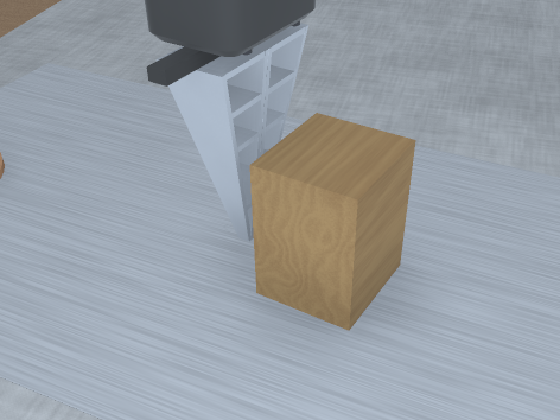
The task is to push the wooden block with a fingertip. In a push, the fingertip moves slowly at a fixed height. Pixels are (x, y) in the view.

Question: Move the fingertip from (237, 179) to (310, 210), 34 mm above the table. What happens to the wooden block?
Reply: It slides along with almost no turn.
